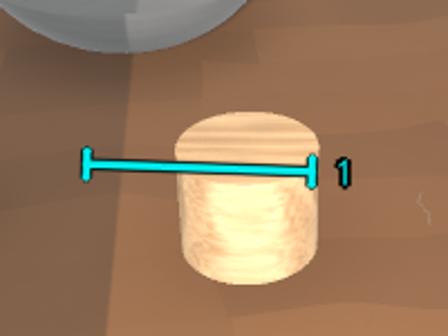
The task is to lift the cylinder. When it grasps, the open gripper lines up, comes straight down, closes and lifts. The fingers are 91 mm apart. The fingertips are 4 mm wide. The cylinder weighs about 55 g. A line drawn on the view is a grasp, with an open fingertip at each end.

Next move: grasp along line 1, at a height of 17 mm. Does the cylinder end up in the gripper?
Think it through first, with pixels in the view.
Open fingertips: [86, 164] and [312, 171]
Way in: clear.
The fingers overlap it by 26 mm from their tips.
They only catch its edge, so the first finger pushes it aside.
Answer: No.
